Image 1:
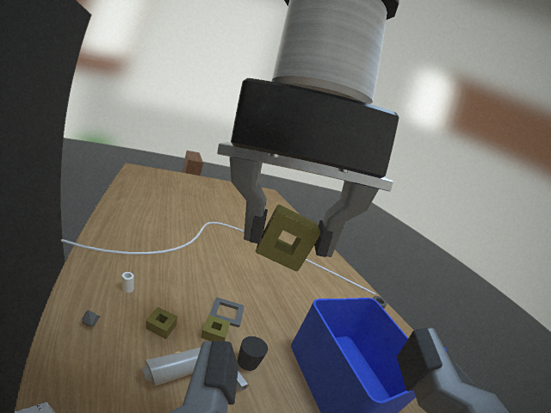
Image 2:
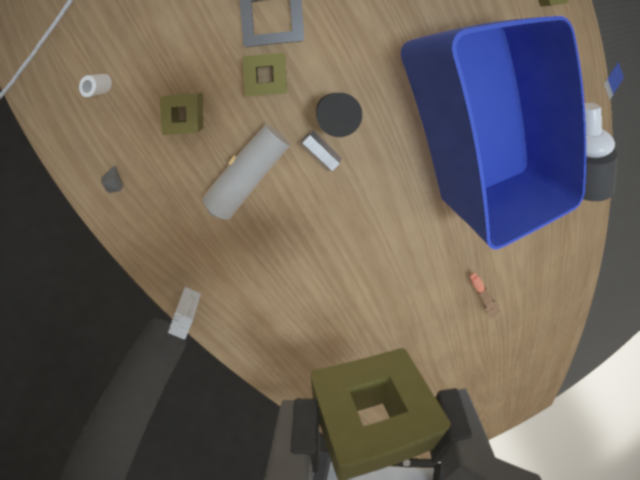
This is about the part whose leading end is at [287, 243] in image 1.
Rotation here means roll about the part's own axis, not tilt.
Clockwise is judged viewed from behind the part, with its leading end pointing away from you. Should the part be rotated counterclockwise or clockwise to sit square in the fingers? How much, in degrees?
Clockwise, 15.2°

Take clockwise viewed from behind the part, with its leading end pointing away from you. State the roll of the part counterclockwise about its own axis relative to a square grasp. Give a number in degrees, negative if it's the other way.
15.2
